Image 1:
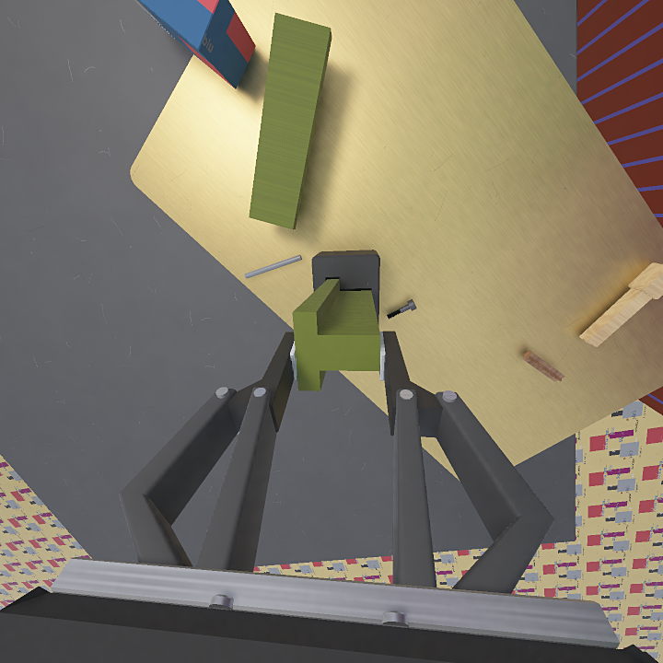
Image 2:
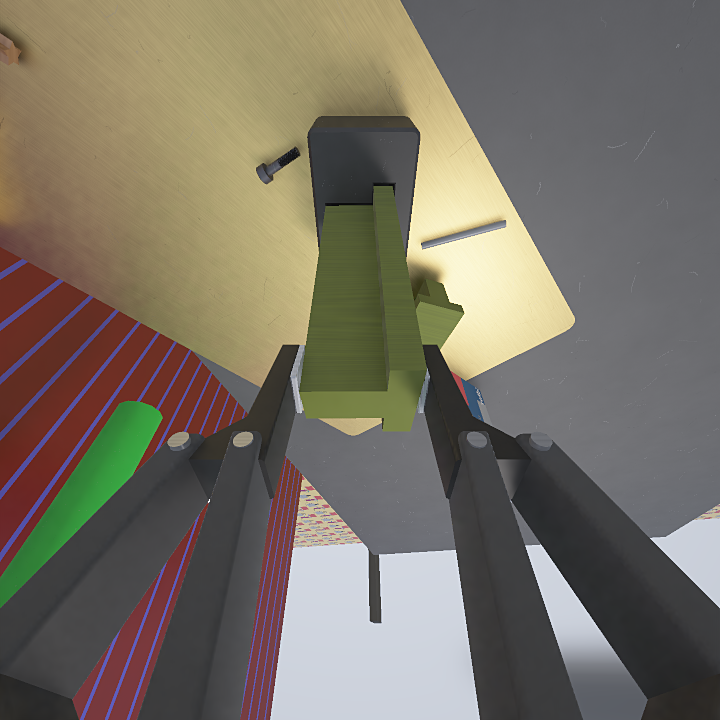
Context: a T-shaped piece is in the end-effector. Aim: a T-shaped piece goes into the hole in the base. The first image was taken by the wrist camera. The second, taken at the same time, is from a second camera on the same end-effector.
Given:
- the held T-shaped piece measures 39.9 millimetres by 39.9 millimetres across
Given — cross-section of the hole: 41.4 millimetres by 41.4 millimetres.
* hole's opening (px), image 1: x=348, y=299
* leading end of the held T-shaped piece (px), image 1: x=349, y=300
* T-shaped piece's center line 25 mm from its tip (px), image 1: x=348, y=305
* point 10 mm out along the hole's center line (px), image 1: x=348, y=302
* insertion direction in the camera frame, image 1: [0.09, -0.37, 0.93]
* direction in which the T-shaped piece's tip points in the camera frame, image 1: [0.10, -0.29, 0.95]
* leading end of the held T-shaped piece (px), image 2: x=358, y=220
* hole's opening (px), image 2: x=359, y=219
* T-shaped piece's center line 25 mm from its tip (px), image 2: x=358, y=240
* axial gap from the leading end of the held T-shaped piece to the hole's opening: 1.9 mm
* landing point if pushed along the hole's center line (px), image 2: x=358, y=218
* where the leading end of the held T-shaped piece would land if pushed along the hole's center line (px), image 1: x=349, y=299

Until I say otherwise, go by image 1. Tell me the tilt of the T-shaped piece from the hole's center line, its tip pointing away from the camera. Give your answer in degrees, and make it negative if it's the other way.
+5

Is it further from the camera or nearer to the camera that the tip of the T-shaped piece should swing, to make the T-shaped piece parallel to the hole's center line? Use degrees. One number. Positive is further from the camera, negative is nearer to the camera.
-5

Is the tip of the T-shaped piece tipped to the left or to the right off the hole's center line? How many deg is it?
1° right

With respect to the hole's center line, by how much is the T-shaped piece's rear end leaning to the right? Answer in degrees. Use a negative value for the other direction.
-1

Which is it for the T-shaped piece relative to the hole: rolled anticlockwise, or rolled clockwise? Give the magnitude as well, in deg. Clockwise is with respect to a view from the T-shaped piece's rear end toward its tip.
0°

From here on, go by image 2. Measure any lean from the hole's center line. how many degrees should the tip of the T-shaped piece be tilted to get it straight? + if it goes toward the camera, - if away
-5°

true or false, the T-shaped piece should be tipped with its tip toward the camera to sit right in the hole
false
